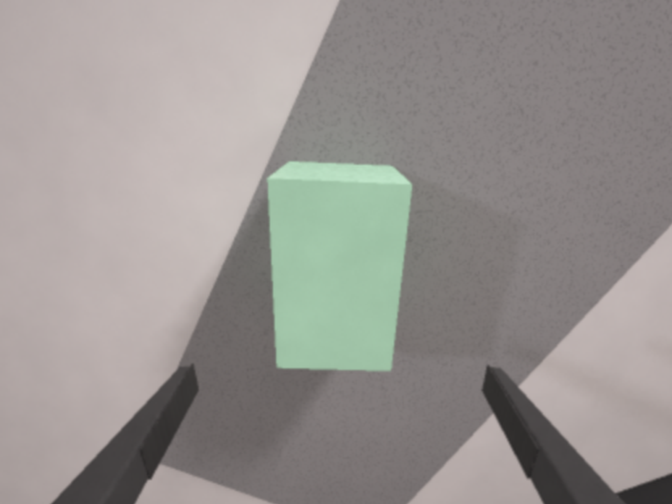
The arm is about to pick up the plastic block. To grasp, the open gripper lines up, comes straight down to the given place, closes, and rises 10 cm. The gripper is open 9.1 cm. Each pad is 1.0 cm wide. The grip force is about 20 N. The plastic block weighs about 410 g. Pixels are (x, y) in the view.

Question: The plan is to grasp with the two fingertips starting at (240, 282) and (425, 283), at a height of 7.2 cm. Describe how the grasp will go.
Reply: It's held firmly, and lifts cleanly.
